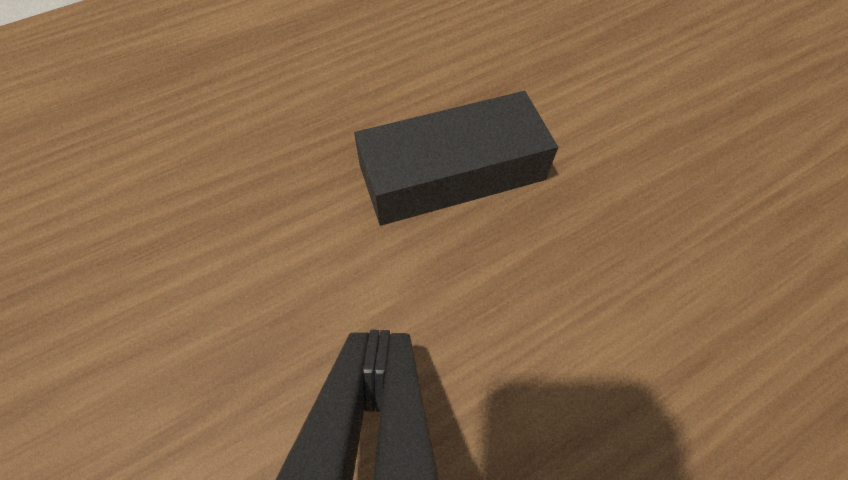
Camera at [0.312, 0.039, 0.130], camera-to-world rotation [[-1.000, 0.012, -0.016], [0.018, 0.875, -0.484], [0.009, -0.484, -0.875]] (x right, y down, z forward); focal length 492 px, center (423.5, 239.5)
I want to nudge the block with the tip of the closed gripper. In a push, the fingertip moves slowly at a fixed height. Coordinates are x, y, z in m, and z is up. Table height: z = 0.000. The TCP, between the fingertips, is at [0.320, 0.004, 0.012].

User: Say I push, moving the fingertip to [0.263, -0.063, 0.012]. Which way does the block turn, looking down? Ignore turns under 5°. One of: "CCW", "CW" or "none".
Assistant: CCW

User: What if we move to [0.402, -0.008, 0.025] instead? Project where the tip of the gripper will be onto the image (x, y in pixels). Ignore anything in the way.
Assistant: [21, 289]

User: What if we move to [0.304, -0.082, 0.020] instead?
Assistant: [437, 75]

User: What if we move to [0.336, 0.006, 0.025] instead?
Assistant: [303, 343]
